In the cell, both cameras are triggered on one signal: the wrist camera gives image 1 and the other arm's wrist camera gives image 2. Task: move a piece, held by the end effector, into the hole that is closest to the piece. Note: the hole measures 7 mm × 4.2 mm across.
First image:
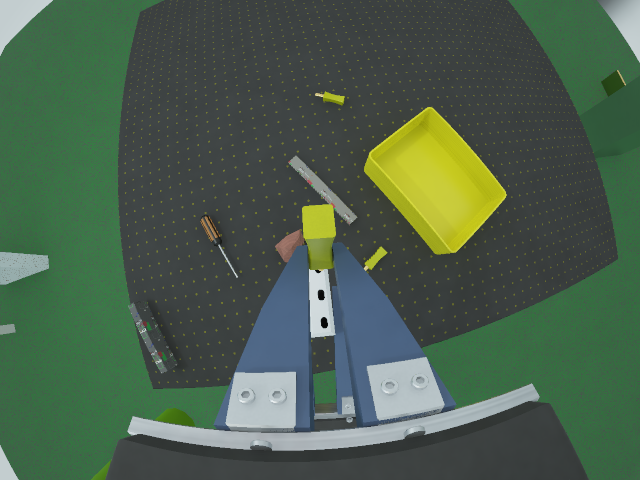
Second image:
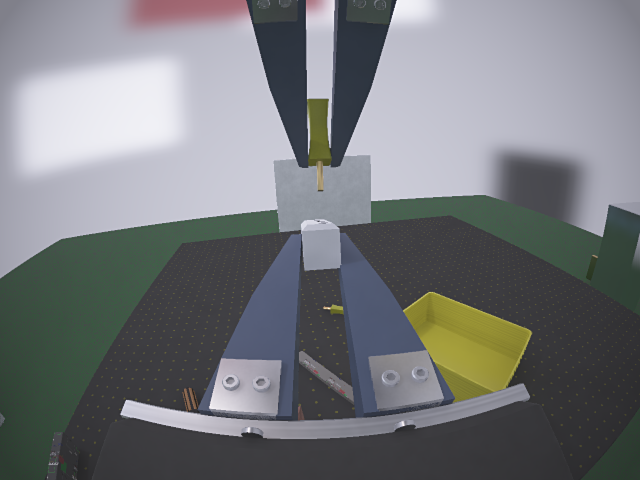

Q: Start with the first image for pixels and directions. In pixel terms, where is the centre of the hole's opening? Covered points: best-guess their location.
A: (318,267)
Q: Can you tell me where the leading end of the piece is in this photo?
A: (321,266)
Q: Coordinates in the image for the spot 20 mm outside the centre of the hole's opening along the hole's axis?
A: (316,259)
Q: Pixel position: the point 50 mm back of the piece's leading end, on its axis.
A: (318,224)
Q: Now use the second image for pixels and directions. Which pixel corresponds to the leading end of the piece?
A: (320,190)
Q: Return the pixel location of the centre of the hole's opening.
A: (318,220)
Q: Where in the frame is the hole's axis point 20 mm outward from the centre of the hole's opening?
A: (316,184)
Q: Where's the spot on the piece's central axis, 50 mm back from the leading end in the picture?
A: (317,108)
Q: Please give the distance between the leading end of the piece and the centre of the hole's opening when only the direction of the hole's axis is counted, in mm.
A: 16.1 mm
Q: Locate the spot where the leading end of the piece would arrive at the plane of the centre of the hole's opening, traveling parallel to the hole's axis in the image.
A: (322,220)
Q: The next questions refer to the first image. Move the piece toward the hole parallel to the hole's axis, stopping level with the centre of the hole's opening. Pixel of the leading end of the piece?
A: (322,272)
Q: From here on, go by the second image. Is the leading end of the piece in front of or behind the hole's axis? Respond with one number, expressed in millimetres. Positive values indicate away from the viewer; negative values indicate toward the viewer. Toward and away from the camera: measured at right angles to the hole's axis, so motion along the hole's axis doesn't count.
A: -2.8
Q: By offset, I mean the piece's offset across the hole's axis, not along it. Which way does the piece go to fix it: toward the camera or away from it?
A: Away from the camera, 2.8 mm.
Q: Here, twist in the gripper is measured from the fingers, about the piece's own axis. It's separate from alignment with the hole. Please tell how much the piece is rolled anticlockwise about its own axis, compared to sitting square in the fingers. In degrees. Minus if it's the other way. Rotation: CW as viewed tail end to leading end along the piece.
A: 0.0
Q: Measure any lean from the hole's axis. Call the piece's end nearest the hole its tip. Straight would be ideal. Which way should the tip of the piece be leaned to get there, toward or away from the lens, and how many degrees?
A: Away from the lens, 6.6°
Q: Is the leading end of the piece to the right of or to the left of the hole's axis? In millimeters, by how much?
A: Right, 2.3 mm
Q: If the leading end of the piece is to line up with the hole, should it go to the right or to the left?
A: Left
